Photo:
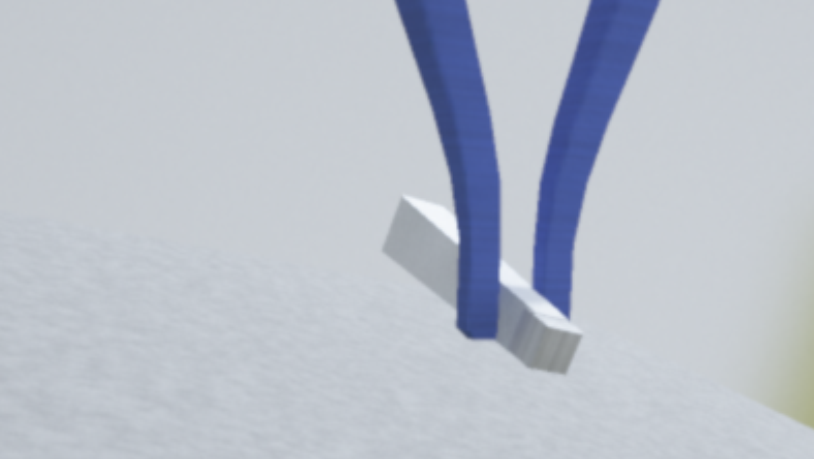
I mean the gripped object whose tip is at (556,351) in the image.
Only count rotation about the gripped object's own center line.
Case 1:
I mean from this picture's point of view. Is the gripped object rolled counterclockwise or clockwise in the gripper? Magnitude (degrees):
12 degrees clockwise
